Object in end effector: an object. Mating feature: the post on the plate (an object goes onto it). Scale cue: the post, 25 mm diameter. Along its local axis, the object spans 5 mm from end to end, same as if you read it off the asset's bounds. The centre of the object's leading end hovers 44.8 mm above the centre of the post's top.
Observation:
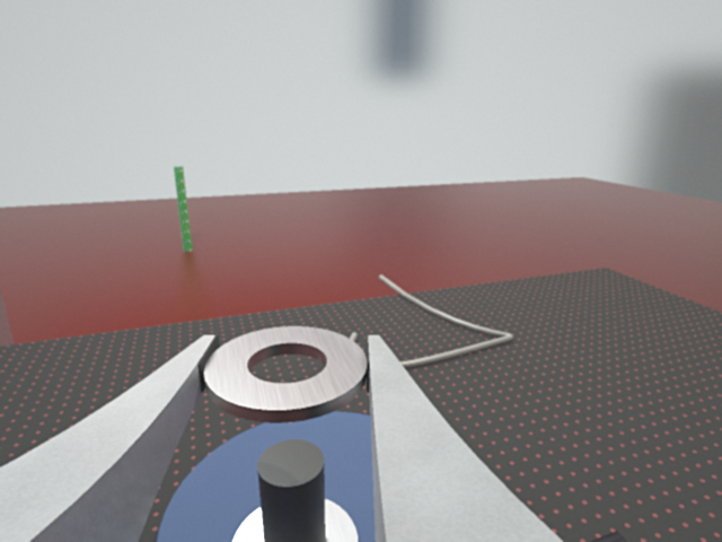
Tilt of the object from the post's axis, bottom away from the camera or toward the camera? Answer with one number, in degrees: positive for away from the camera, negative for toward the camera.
0

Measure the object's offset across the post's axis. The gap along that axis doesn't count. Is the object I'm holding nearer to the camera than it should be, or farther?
It's nearer than it should be.

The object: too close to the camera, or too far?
Too close

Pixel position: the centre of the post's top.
(291, 461)

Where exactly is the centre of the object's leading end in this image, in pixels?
(288, 373)

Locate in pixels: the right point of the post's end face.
(324, 457)

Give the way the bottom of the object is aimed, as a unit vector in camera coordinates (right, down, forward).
[-0.02, 0.95, 0.32]

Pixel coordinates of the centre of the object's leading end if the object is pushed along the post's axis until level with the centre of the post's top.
(293, 484)
